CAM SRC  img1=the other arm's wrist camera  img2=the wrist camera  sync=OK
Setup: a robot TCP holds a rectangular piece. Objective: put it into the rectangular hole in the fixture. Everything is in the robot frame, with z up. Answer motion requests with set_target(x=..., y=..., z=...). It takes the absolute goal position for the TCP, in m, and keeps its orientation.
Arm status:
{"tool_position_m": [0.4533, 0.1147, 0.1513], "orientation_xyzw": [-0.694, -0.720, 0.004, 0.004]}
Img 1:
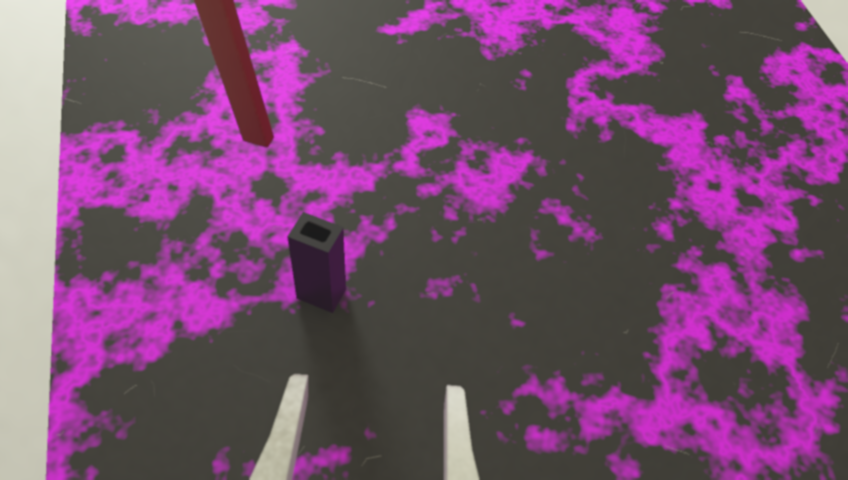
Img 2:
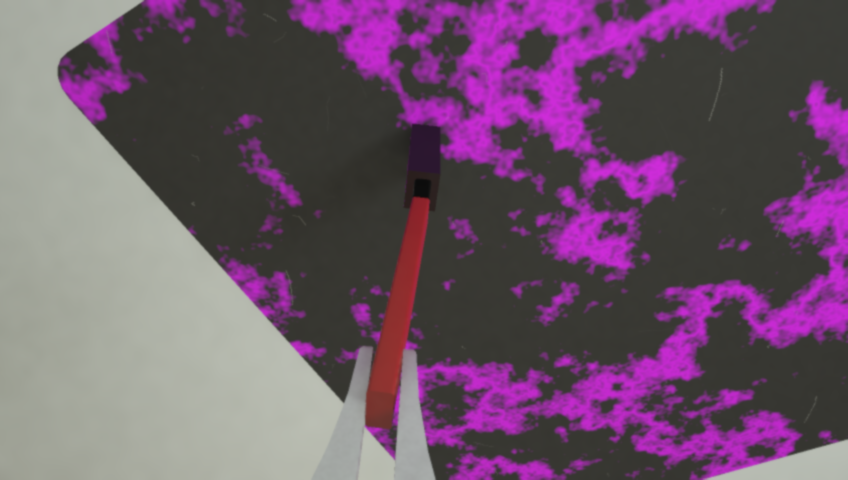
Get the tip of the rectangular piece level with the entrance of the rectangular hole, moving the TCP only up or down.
set_target(x=0.4533, y=0.1147, z=0.1088)
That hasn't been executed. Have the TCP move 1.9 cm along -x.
set_target(x=0.4343, y=0.1147, z=0.1513)
